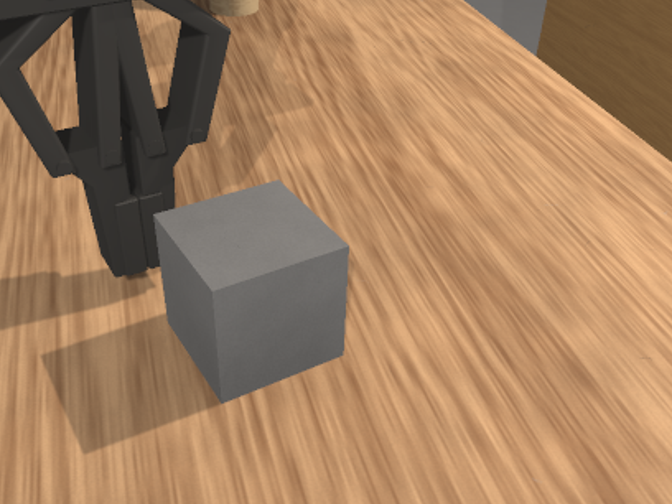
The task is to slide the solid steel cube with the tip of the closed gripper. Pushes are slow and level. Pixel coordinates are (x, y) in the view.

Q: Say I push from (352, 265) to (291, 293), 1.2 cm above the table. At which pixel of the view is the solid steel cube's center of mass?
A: (251, 287)

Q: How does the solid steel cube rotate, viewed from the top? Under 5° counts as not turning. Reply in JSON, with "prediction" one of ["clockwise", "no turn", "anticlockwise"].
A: {"prediction": "no turn"}
